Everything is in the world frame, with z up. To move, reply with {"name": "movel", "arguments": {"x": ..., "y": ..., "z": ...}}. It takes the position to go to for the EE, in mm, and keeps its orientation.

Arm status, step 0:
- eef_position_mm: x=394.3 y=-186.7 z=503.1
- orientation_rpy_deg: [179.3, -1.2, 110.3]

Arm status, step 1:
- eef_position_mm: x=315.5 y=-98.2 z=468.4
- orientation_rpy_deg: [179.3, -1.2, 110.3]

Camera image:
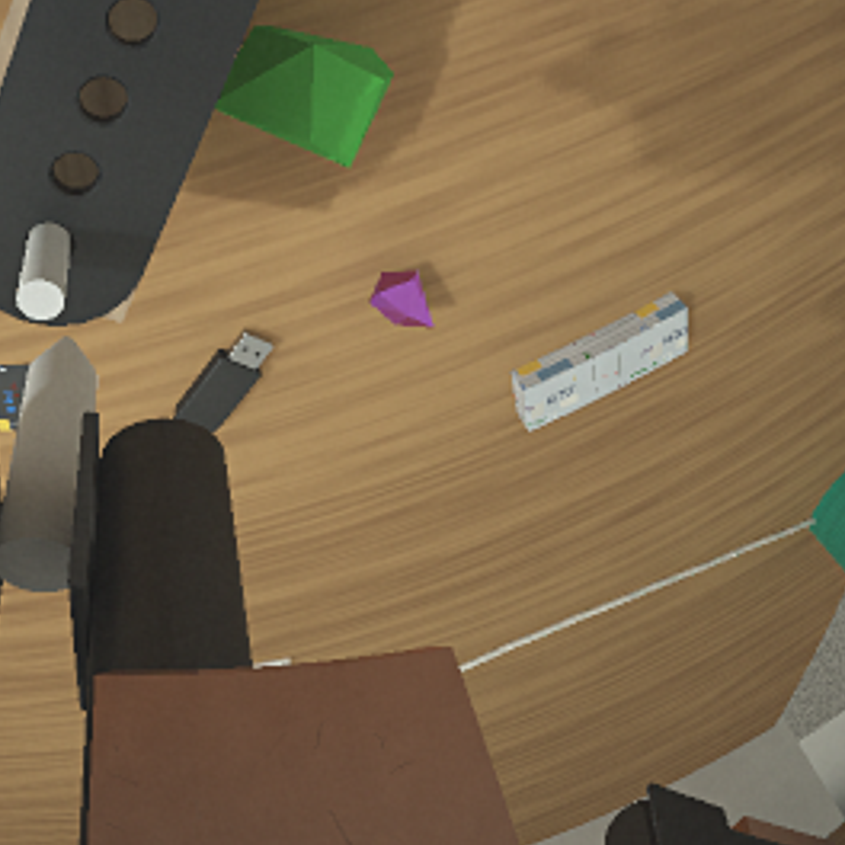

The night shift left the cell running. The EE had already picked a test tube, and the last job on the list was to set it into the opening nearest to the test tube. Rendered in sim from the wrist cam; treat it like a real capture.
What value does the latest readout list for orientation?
[179.3, -1.2, 110.3]

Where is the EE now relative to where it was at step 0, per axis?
x=-78.8 y=88.5 z=-34.7
